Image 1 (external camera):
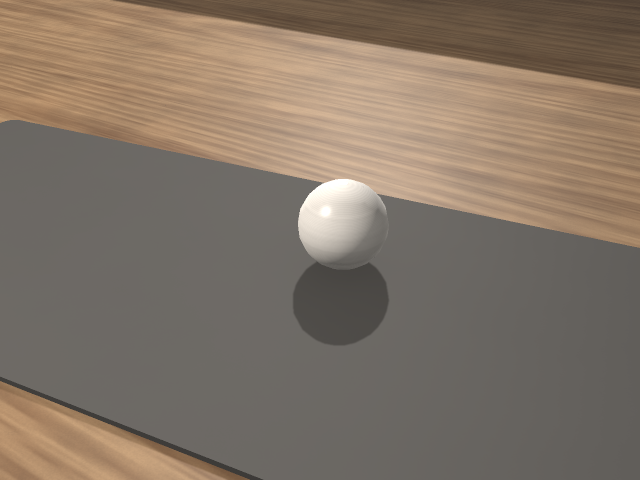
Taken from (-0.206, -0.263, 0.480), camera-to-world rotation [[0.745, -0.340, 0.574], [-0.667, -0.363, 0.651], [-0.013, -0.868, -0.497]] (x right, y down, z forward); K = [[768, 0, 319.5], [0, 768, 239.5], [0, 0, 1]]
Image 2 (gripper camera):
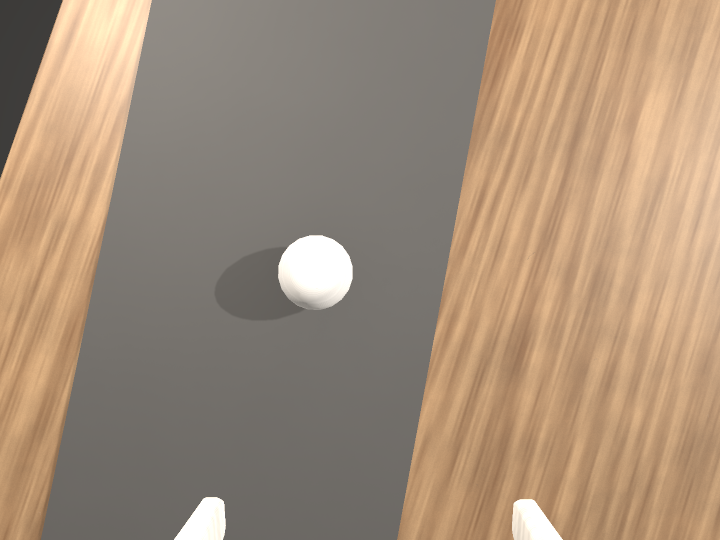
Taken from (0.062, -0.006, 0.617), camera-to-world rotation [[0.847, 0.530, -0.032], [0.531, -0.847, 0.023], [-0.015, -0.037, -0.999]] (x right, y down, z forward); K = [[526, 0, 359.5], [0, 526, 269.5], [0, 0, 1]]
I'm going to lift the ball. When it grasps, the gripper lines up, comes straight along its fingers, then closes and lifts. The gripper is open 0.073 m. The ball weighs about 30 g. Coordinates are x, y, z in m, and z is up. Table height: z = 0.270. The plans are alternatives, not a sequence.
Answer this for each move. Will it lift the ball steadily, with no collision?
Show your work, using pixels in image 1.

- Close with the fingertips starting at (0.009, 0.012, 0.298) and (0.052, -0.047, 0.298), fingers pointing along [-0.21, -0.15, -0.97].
Open fingertips: (277, 210) and (420, 222)
Their height above the table: 0.028 m
Way in: clear.
The fingers overlap it by 0.018 m from their tips.
Width at the pads: 0.043 m
Once gripped, the pads press on it about 10° from head-on.
Weight: about 30 g
Center of mass: (343, 224)
The pads can hold that.
Answer: Yes

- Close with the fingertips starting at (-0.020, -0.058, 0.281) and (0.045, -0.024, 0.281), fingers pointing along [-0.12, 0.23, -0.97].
Open fingertips: (329, 317) and (376, 240)
Their height above the table: 0.011 m
Way in: a finger hits the ball at (381, 201).
Answer: No
